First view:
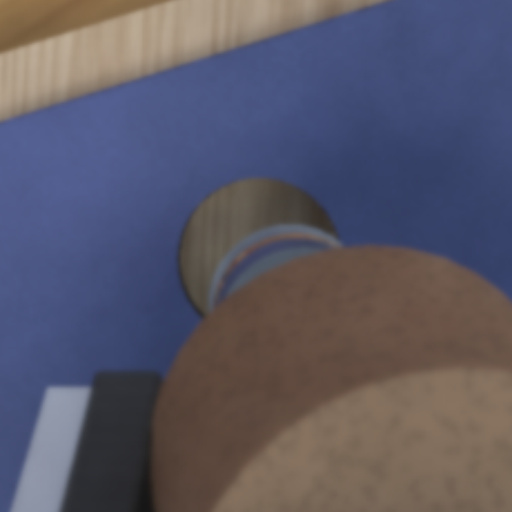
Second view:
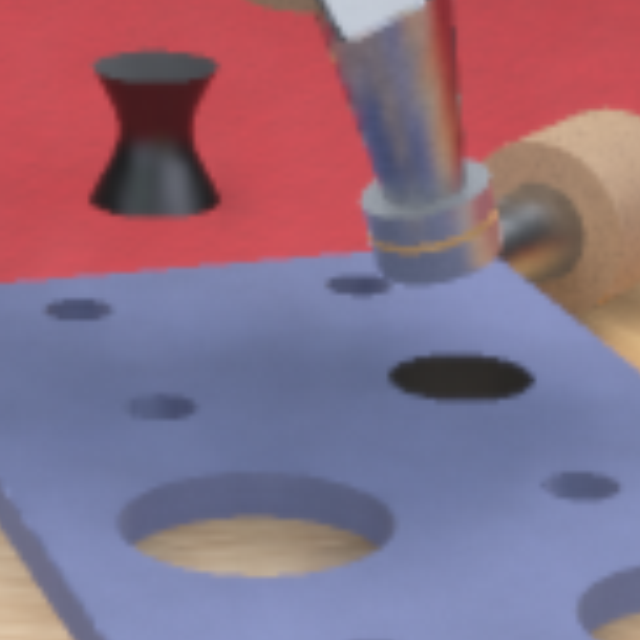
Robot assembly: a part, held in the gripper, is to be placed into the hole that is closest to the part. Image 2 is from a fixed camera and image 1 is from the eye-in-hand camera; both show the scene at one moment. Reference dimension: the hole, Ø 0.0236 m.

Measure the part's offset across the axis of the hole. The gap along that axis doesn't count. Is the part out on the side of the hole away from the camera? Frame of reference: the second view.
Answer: No

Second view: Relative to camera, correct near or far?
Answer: Far

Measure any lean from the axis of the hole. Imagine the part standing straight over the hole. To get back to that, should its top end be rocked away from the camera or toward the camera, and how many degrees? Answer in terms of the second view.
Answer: Away from the camera, 9 degrees.

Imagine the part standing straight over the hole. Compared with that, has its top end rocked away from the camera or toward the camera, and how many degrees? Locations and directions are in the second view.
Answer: Toward the camera, 9 degrees.

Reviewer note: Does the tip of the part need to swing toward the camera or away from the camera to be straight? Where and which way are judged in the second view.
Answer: The tip needs to swing 9° toward the camera.

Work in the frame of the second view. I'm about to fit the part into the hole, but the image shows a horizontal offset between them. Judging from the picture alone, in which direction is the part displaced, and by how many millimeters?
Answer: Left, 3.8 mm.

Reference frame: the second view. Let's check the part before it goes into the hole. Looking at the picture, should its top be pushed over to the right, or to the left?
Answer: Right

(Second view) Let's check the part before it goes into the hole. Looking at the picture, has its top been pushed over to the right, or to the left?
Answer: Left
